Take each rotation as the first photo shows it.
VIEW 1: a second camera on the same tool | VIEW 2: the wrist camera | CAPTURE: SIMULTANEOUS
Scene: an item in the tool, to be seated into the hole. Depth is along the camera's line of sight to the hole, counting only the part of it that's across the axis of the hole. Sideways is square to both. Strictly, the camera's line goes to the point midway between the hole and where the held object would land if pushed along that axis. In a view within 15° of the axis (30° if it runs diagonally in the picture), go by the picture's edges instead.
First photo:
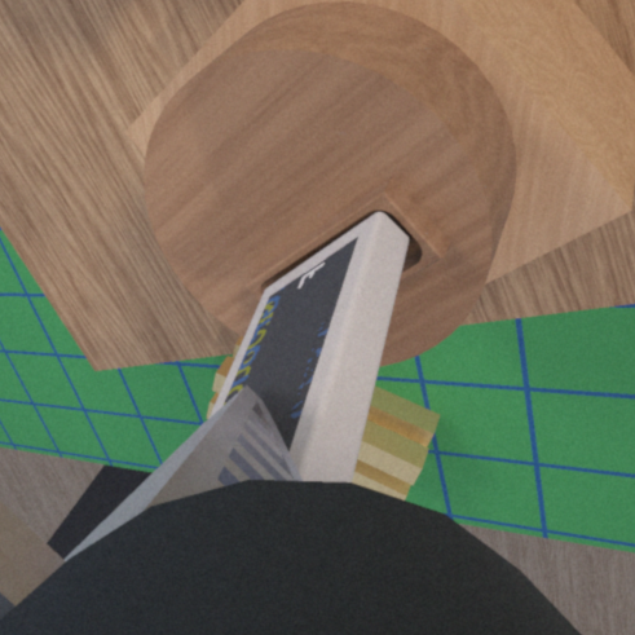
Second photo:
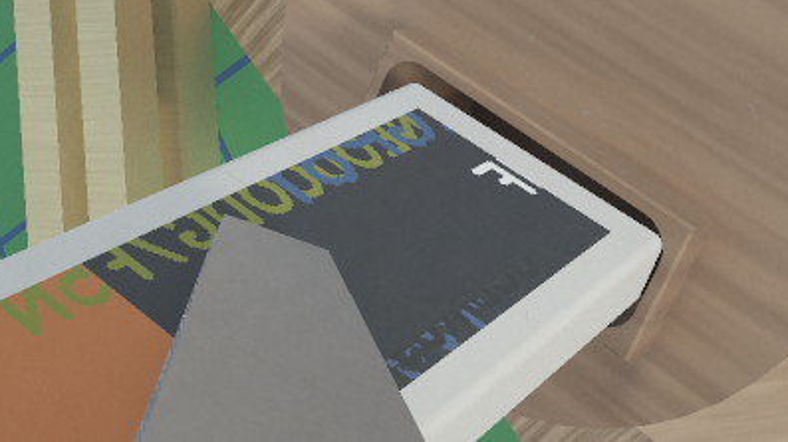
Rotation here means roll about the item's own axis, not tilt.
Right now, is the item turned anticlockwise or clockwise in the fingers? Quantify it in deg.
0°
